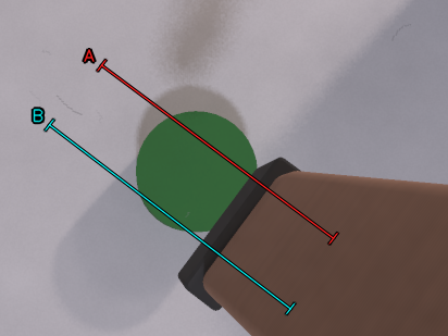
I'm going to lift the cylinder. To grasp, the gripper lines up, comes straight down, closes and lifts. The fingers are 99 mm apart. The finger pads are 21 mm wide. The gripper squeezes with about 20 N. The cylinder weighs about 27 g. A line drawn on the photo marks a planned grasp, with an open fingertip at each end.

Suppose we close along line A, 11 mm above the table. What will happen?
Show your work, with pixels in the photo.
Open fingertips: (101, 65) and (333, 238)
Way in: clear.
The fingers overlap it by 14 mm from their tips.
Width at the pads: 38 mm
Once gripped, the pads press on it head-on.
Weight: about 27 g
Center of mass: (193, 174), 11 mm horizontally from the middle of where it's gripped
The pads can hold that.
Answer: It's held firmly, and lifts cleanly.
